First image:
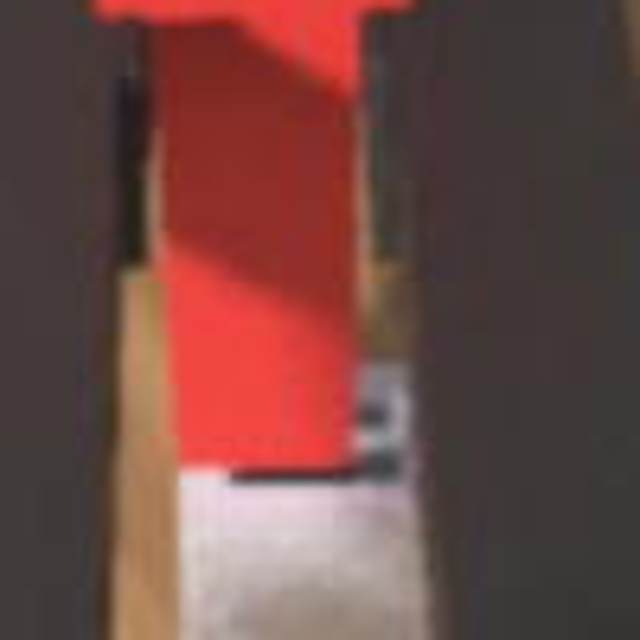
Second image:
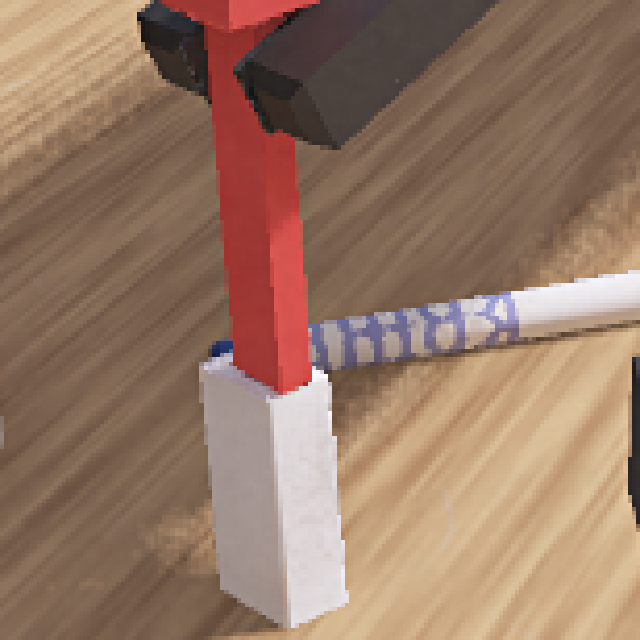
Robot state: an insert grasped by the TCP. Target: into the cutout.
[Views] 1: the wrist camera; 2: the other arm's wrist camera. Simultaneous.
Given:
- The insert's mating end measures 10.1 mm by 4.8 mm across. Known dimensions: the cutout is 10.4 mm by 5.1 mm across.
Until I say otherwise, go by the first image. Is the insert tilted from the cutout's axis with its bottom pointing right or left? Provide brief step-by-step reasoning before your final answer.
Bottom at (265, 432)
30 mm back along its center line: (257, 135)
If it were straight, that would be at (278, 142)
The difference has a component of 21.4 px left
At about 19.71 px/mm, that's 21.4 / 19.71 = 1.1 mm
Its upper end leans asin(1.1 / 30) = 2° that way, so its bottom points right
So: right
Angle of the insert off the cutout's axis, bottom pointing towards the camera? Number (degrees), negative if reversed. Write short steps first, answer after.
Bottom at (265, 432)
30 mm back along its center line: (257, 135)
If it were straight, that would be at (278, 142)
The difference has a component of 6.7 px away from the camera
At about 16.86 px/mm, that's 6.7 / 16.86 = 0.4 mm
Its upper end leans asin(0.4 / 30) = 1° that way, so its bottom points towards the camera
So: +1
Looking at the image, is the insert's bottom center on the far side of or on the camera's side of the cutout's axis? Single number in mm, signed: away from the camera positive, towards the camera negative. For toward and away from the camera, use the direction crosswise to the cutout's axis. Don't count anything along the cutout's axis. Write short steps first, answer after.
The first image: bottom at (265, 432), cutout at (317, 444)
The second image: bottom at (272, 376), cutout at (263, 370)
Let g be the gap along the axis, d the offset away from the first image's camera, and s the offset to the right in the first image
s ≈ -3.0 mm
In the first image it looks 0.5 mm out along the axis: 0.47 g + 0.88 d + 0.01 s = 0.5
In the second image it looks -0.9 mm out along the axis: 0.91 g - 0.21 d + 0.37 s = -0.9
Solving: g = 0.3 mm, d = 0.4 mm
So: +0.4
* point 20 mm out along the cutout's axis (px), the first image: (329, 259)
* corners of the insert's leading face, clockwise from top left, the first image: (176, 397), (352, 390), (356, 467), (176, 473)
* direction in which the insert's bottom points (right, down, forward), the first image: [-0.01, 0.68, 0.73]
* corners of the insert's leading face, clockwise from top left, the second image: (234, 369), (264, 357), (312, 383), (281, 396)
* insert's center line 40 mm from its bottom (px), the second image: (249, 82)
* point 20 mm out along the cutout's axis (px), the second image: (250, 225)
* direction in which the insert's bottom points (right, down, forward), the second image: [0.06, 0.93, 0.37]
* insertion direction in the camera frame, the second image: [0.07, 0.94, 0.34]
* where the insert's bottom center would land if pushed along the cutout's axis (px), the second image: (273, 378)
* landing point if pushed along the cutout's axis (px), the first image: (265, 435)
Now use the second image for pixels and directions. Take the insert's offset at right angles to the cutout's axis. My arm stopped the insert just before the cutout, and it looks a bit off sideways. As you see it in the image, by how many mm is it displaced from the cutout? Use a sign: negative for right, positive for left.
-1.2 mm
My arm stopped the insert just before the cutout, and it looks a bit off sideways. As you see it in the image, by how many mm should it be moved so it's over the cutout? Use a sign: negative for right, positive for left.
+1.2 mm
